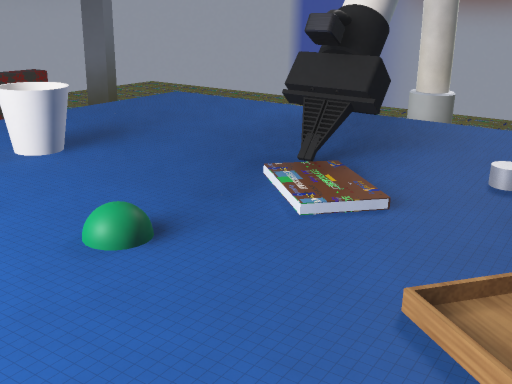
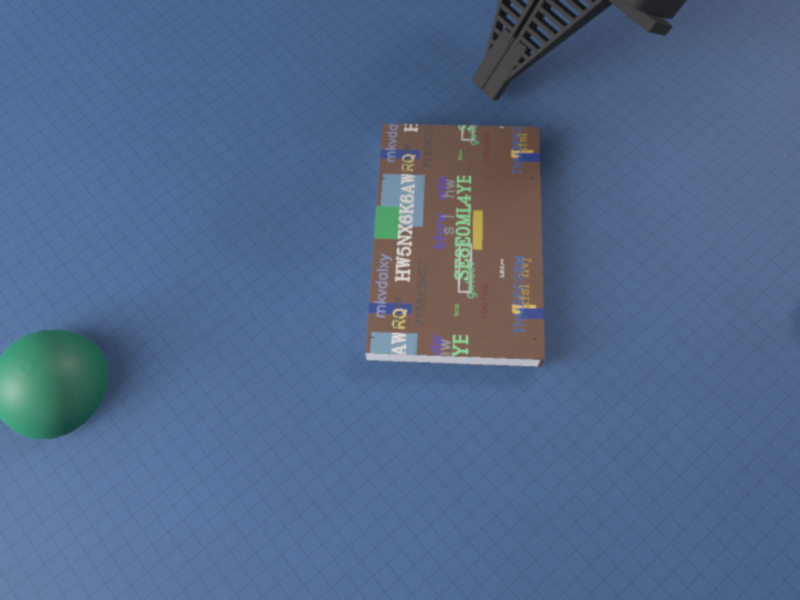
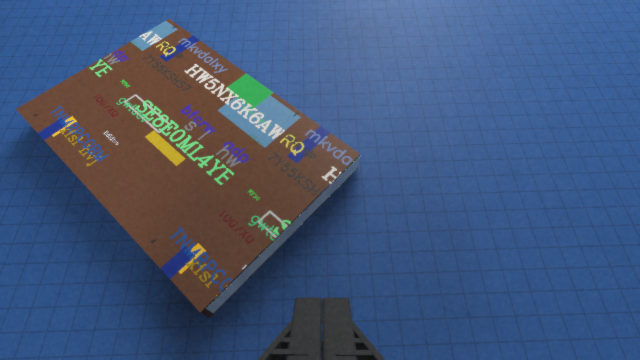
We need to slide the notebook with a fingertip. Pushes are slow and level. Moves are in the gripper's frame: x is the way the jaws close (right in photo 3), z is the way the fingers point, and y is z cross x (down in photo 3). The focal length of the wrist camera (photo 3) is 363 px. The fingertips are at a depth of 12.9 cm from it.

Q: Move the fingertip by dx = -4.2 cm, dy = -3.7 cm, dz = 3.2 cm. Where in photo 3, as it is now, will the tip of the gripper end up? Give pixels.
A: (224, 185)

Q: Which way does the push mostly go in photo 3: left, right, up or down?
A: up

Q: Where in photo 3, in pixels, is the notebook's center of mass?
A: (185, 138)

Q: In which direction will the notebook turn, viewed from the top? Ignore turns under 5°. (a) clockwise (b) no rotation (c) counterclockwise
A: b
